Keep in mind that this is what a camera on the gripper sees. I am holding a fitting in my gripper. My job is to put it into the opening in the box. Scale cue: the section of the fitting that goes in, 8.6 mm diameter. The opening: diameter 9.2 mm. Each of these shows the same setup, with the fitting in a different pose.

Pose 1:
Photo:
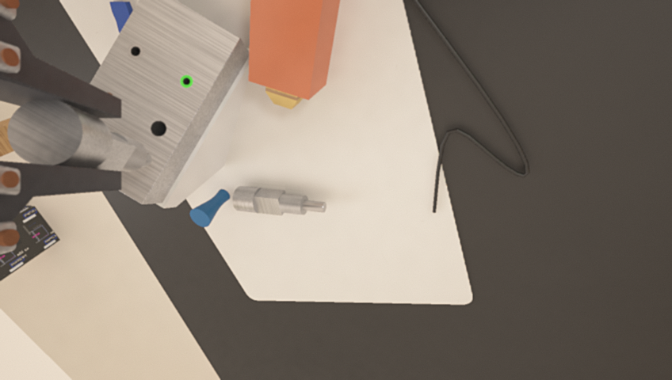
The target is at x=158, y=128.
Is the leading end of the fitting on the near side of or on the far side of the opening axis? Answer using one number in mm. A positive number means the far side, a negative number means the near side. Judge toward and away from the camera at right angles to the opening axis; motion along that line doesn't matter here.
-7.4

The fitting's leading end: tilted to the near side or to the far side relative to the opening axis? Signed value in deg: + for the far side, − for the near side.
8

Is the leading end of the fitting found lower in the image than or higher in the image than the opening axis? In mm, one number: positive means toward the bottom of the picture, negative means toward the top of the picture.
19.3

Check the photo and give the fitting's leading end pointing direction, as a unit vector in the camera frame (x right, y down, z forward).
[-0.15, 0.03, 0.99]

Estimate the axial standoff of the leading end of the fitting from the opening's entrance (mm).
20.8 mm

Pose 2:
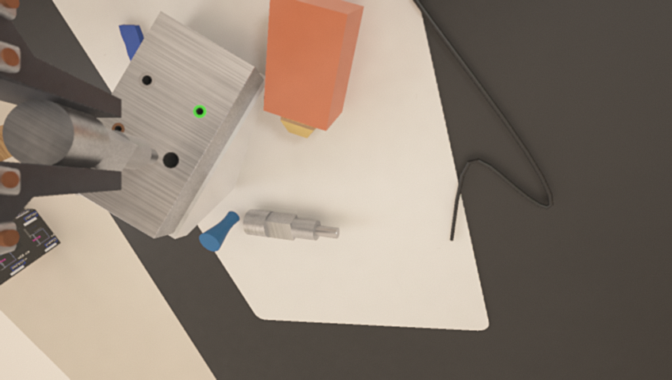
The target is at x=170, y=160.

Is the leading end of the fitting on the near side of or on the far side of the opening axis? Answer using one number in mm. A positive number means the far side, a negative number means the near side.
4.7

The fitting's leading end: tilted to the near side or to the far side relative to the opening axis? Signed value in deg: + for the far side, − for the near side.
4

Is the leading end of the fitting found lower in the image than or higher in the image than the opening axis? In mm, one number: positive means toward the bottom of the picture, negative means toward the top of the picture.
-0.1

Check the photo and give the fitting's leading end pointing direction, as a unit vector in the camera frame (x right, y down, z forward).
[-0.07, 0.00, 1.00]

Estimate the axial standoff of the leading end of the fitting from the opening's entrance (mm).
13.6 mm

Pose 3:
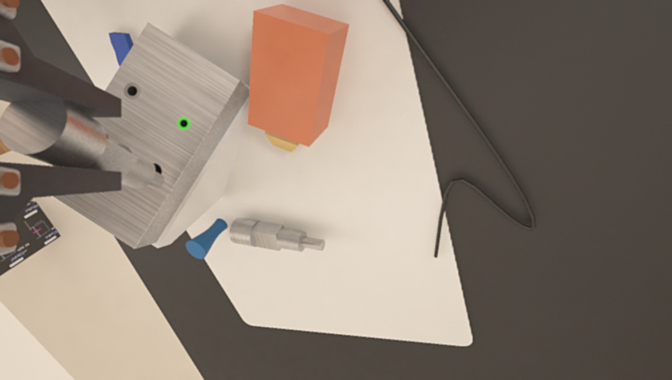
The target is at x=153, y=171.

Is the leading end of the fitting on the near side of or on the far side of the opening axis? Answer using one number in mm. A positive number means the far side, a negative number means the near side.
-10.1

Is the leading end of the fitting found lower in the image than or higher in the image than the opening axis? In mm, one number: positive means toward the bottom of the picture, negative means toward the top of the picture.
5.4

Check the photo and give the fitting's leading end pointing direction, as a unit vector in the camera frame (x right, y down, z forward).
[0.00, 0.22, 0.98]

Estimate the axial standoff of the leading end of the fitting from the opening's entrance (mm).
15.0 mm

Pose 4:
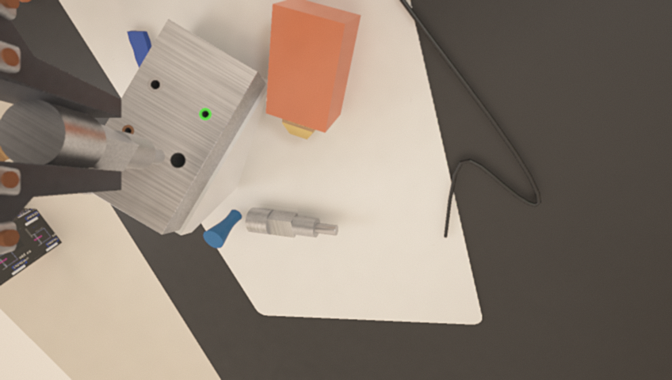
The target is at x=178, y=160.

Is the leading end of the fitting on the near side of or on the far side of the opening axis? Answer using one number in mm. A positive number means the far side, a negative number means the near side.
0.0

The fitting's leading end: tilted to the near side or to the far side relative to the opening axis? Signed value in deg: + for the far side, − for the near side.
0

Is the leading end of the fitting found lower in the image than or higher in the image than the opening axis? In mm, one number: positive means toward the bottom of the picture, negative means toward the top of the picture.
0.0

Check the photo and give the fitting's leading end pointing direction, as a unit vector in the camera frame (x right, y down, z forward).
[0.00, 0.00, 1.00]

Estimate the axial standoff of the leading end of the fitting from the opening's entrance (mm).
24.7 mm

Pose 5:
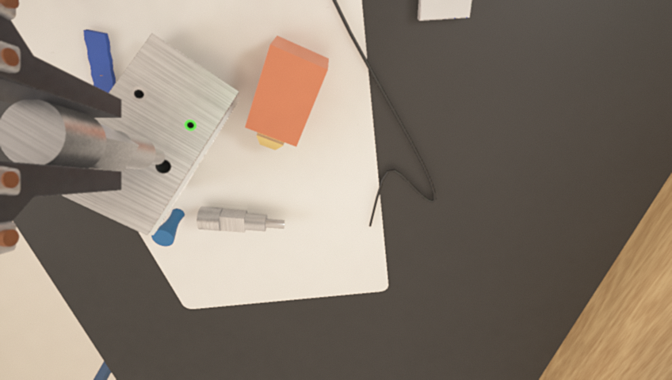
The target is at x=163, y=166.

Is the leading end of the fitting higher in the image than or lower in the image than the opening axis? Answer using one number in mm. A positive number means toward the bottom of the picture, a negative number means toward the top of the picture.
-3.8

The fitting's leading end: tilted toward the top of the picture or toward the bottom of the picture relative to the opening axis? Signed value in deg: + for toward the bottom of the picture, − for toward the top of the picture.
2

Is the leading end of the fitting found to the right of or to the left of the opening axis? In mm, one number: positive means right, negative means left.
0.8

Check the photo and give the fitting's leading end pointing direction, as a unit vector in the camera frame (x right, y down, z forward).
[0.00, 0.00, 1.00]

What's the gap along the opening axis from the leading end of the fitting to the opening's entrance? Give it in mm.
Hard to tell from nearly end-on: about 40 to 67 mm. A side view would help.

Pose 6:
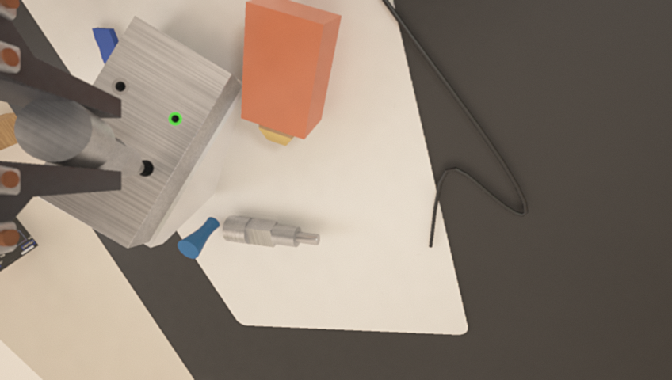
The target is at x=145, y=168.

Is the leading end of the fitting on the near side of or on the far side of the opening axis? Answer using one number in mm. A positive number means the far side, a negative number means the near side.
-0.1

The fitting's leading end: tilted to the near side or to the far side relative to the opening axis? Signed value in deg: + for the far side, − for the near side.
10

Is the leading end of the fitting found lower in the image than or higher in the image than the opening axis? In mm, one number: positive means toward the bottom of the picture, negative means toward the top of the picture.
0.0

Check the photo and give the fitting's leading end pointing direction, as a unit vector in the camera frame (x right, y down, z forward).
[-0.22, 0.10, 0.97]

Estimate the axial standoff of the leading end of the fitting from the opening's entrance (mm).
10.7 mm

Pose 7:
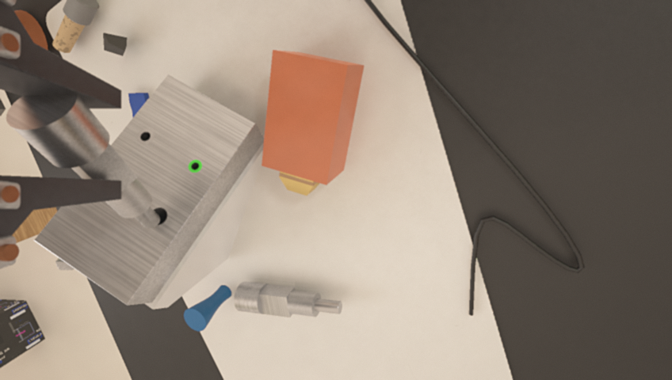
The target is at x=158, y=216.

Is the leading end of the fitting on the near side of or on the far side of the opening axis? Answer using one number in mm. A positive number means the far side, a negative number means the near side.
-1.4

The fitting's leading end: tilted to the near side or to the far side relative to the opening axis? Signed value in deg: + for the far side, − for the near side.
-7

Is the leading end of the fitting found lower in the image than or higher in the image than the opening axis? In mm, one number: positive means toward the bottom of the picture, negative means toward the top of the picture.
3.8

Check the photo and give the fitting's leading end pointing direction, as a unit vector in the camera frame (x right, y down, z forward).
[0.03, 0.57, 0.82]

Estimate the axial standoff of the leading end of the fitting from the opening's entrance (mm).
6.2 mm

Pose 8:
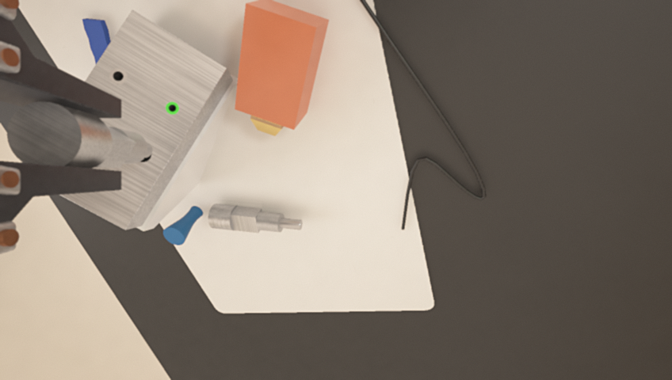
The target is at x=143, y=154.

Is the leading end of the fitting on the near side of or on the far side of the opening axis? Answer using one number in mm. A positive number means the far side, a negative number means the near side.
-9.3

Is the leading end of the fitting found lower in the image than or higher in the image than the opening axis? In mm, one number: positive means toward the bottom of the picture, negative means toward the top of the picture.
-2.8

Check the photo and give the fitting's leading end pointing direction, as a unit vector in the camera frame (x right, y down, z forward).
[-0.14, -0.06, 0.99]

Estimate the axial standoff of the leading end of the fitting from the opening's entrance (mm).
23.2 mm
